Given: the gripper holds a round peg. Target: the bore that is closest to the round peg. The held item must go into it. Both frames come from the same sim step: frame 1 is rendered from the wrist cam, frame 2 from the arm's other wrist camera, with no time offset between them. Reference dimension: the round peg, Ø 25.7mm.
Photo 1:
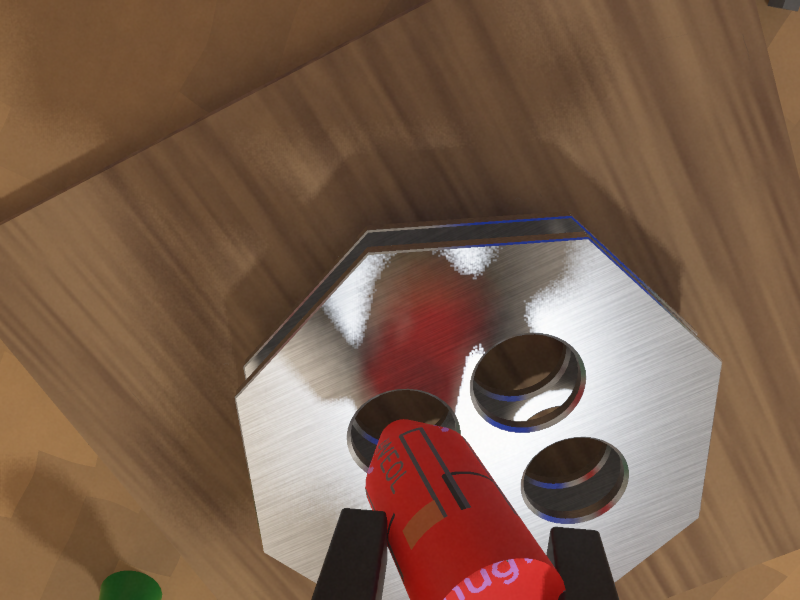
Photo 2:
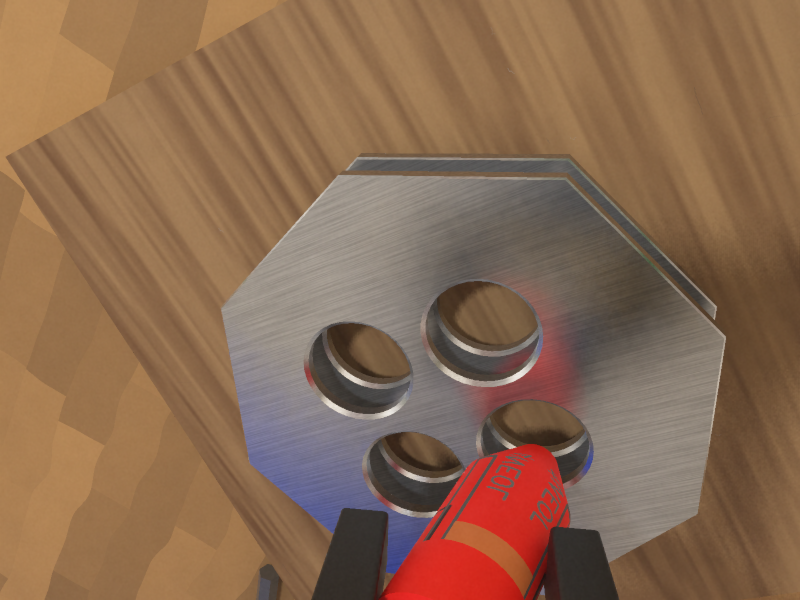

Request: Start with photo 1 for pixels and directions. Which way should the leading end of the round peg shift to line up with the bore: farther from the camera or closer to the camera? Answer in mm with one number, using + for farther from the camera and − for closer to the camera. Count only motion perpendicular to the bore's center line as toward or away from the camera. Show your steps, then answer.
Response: Photo 1: leading end at [400, 437], bore at [403, 437]
Photo 2: leading end at [536, 462], bore at [533, 448]
Let g be the gap along the axis, d the offset away from photo 1's camera, and s the offset to the right in photo 1
s ≈ -0.9 mm
In photo 1 it looks 0.0 mm out along the axis: 0.59 g + 0.81 d = 0.0
In photo 2 it looks 3.2 mm out along the axis: 0.61 g - 0.79 d + 0.07 s = 3.2
Solving: g = 2.8 mm, d = -2.0 mm
=> 2.0

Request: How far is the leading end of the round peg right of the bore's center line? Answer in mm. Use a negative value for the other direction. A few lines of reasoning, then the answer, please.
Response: Leading end at [400, 437], bore at [403, 437]
Gap along the axis ≈ 2.7 mm
Pushed straight in, it lands at [399, 431]
Its miss has a component of 3.7 px left
Scale that way ≈ 4.1 px/mm
Offset = 3.7 / 4.1 = 0.9 mm
=> -0.9

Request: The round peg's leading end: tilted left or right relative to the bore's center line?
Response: Left

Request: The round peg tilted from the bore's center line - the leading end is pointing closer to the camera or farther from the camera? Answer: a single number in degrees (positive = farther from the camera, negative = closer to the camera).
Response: 0
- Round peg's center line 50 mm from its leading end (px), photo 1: [483, 589]
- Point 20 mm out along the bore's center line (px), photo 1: [408, 491]
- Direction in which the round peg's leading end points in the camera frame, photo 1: [-0.30, -0.39, 0.87]
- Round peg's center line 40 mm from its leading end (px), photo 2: [469, 581]
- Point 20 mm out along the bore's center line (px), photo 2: [526, 504]
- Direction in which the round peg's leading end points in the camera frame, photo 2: [0.47, -0.42, 0.77]
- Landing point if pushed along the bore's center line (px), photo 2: [537, 455]

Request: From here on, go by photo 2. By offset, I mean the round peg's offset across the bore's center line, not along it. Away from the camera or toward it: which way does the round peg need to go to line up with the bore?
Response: toward
